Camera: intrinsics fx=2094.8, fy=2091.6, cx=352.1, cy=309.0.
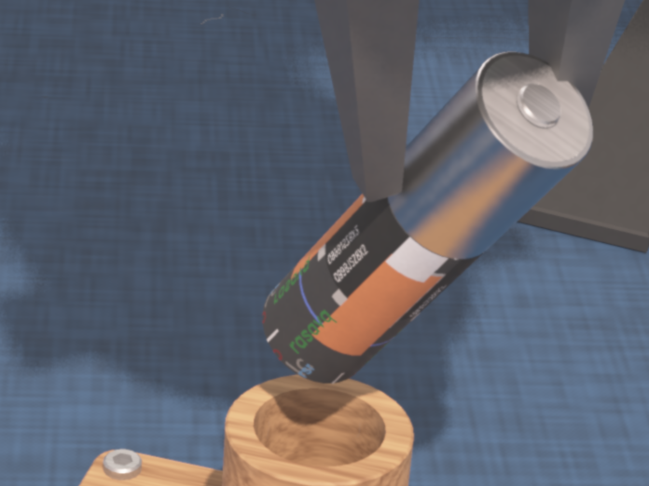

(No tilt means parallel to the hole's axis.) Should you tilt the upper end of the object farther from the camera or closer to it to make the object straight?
farther

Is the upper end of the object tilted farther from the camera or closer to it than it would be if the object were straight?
closer

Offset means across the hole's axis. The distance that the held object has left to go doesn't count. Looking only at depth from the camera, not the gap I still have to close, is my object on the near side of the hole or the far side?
It's on the far side.

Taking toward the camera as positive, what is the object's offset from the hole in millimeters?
-7.1 mm

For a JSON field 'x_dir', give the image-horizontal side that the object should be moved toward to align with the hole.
right

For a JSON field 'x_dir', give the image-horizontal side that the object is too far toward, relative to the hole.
left

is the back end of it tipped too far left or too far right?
right

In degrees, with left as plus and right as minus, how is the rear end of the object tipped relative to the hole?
-25°
